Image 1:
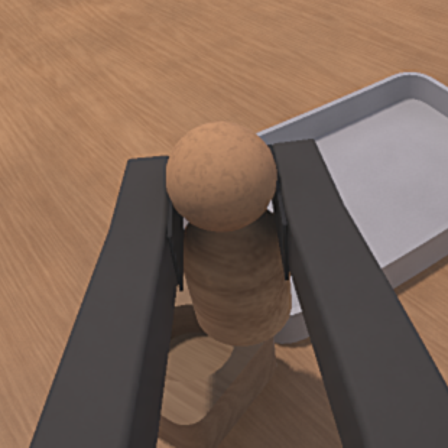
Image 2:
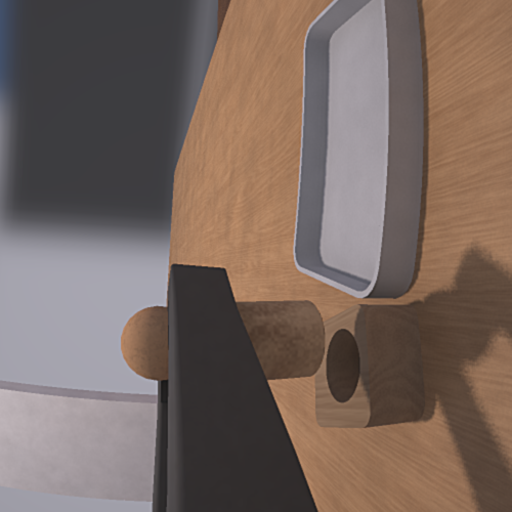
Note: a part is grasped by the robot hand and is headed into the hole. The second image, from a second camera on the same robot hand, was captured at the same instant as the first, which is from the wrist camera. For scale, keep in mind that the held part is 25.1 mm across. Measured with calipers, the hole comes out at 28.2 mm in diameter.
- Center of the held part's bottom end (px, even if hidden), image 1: (243, 305)
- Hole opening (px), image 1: (186, 341)
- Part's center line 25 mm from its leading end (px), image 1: (233, 248)
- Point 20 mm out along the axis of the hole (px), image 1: (175, 301)
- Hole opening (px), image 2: (341, 365)
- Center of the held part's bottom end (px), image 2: (308, 338)
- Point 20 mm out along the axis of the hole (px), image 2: (292, 367)
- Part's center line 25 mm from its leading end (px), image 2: (234, 341)
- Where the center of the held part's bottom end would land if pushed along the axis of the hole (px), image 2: (363, 337)
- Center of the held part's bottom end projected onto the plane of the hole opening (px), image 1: (250, 348)
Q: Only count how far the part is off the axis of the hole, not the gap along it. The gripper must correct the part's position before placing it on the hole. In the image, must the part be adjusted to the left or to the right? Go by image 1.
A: To the left
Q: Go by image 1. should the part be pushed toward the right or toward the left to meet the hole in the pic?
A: toward the left
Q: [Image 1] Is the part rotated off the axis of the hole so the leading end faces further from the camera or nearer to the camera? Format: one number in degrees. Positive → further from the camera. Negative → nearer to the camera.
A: +4
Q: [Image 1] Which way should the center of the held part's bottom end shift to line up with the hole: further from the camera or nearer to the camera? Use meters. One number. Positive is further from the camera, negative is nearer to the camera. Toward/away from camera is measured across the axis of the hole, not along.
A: +0.0073
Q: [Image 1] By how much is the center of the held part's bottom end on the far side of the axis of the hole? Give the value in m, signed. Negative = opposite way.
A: -0.0073
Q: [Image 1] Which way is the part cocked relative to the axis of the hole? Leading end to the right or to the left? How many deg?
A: Right, 1°
